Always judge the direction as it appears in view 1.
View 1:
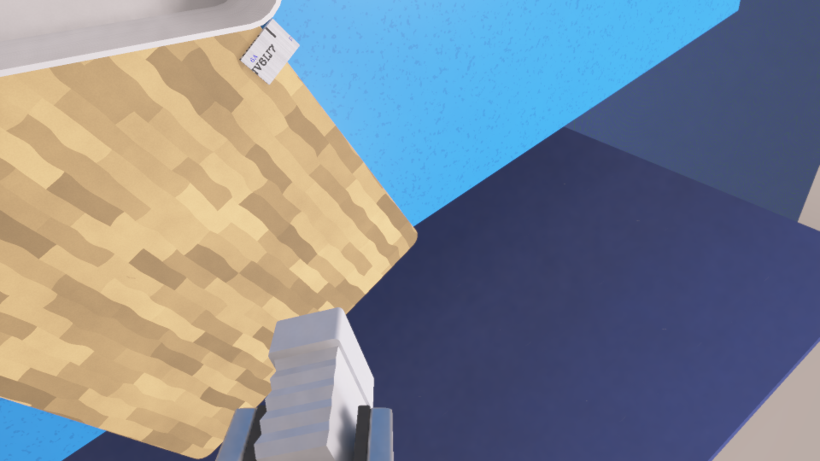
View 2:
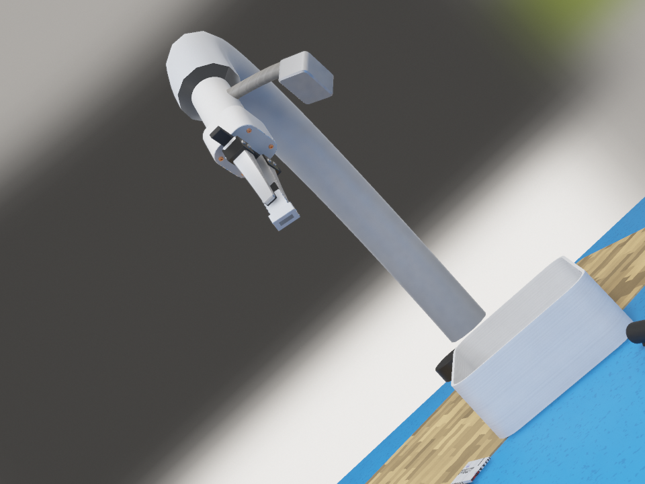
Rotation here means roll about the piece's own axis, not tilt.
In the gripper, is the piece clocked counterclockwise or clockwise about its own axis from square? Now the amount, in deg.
counterclockwise, 15 degrees
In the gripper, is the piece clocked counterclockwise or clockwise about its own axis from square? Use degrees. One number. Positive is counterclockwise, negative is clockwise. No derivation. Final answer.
15
